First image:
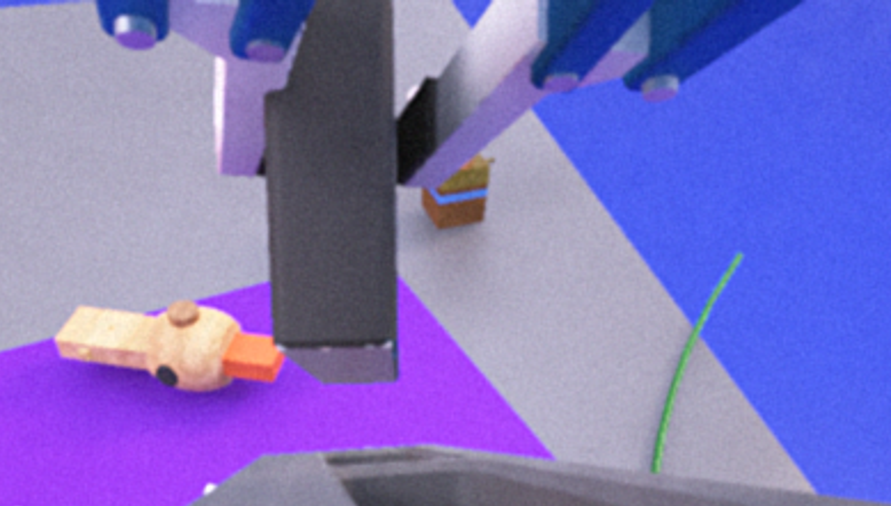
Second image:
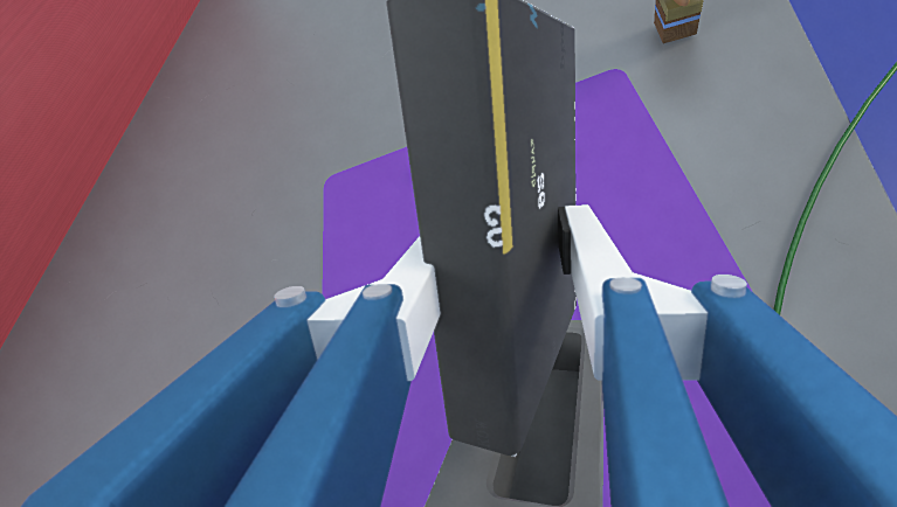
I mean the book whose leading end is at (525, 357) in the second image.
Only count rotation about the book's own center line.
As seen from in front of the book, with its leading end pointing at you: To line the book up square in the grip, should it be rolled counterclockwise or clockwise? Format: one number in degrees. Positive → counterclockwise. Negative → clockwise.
-17
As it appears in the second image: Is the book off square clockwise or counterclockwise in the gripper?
clockwise
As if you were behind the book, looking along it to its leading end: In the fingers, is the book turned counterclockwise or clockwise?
clockwise
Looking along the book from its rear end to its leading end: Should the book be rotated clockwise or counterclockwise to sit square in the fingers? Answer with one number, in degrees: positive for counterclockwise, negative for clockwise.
17
